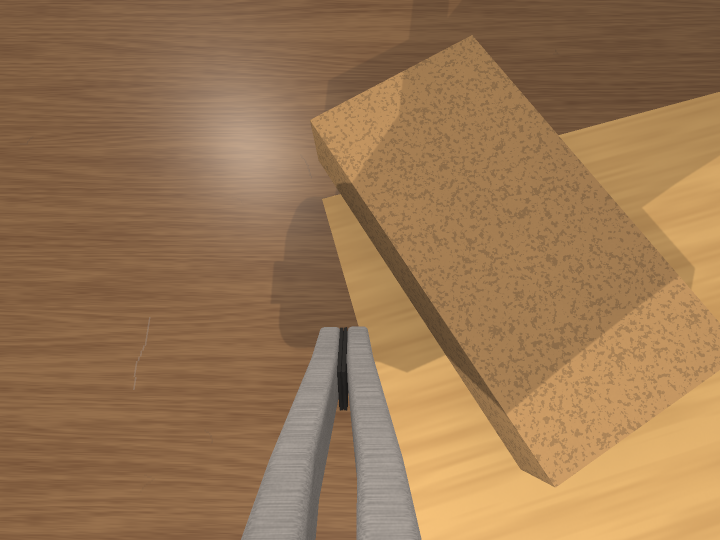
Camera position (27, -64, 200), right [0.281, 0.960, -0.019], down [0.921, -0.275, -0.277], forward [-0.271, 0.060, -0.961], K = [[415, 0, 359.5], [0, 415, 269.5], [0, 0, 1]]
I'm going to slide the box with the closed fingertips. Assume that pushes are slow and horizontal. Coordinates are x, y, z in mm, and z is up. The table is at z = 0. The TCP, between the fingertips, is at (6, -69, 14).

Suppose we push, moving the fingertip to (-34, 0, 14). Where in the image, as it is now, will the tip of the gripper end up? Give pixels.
(459, 224)

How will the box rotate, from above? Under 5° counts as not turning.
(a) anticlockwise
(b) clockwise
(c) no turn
b
